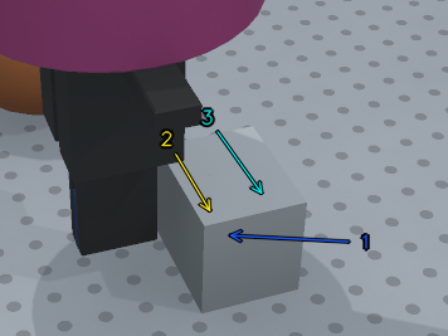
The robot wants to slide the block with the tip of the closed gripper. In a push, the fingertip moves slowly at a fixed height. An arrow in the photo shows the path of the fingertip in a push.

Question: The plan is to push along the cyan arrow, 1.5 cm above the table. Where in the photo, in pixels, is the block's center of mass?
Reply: (227, 217)

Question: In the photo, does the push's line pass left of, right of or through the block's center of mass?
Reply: Right of it

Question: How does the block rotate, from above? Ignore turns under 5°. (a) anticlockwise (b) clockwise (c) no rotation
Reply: b
